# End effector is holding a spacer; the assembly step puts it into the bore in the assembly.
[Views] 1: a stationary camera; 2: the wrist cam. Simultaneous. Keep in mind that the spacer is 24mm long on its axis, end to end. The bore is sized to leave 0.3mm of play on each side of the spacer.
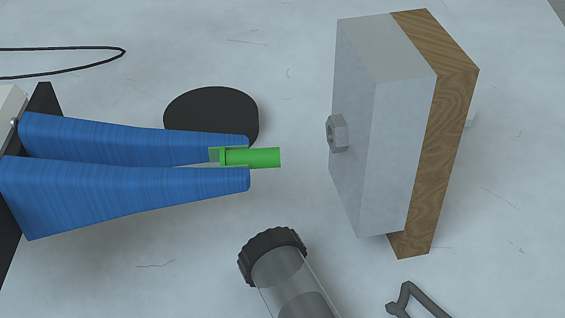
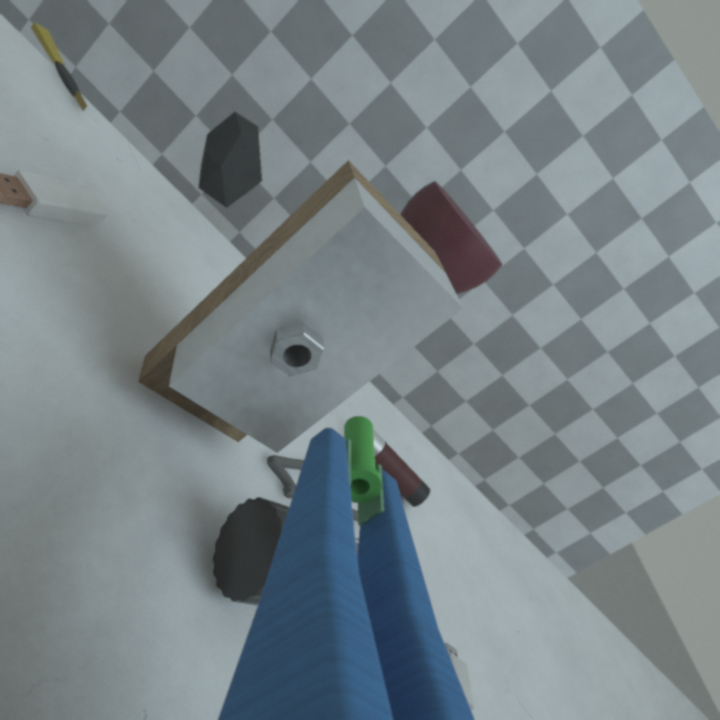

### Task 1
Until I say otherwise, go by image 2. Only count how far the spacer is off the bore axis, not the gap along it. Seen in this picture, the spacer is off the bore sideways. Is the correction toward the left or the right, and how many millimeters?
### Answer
Toward the left, 15.1 mm

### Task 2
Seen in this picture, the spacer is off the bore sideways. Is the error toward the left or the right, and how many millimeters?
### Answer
Toward the right, 15.1 mm

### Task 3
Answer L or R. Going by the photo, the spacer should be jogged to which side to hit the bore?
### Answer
L

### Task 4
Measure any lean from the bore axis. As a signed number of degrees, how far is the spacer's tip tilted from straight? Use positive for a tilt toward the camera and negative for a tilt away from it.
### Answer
-7°

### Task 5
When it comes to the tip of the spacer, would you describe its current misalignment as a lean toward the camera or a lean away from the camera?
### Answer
Away

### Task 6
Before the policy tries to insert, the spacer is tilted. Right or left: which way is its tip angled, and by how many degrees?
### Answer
Right, 7 degrees

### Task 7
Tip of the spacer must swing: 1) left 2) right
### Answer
1

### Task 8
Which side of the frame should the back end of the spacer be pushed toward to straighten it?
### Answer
Right

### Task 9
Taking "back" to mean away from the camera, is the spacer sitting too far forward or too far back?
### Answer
too far back
